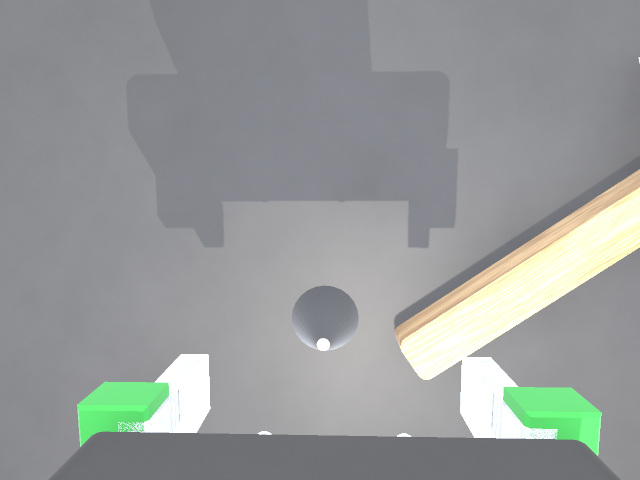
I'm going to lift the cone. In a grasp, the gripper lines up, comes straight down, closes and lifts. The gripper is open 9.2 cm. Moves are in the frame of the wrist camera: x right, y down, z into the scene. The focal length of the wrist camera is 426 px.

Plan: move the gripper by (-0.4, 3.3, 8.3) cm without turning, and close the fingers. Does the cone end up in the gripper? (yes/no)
no

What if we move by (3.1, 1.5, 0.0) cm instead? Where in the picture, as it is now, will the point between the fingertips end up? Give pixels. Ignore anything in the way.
(417, 423)

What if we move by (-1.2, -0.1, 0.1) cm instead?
(300, 380)

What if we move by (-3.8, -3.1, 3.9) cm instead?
(247, 287)

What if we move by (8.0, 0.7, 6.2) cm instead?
(486, 356)
